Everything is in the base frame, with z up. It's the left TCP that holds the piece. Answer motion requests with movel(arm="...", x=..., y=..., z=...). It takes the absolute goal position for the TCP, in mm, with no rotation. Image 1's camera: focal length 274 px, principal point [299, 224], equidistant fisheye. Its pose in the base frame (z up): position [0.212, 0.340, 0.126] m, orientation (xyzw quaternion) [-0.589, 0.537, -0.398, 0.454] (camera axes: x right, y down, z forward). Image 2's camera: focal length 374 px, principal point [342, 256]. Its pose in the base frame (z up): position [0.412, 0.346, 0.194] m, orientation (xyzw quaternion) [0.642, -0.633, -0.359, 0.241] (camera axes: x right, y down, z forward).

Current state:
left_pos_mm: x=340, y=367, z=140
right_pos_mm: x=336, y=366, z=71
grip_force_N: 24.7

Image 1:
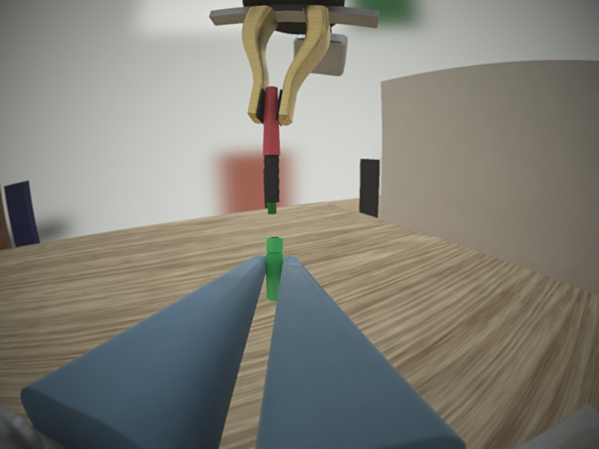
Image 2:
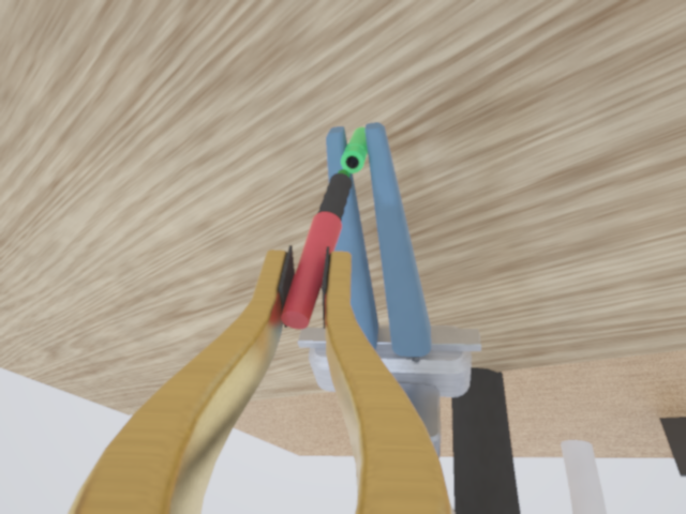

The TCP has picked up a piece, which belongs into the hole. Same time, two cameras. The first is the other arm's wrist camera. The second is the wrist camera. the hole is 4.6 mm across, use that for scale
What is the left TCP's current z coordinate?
140 mm
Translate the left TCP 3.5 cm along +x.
movel(arm="left", x=375, y=367, z=140)
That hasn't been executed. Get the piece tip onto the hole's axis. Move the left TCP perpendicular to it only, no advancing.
movel(arm="left", x=340, y=366, z=140)
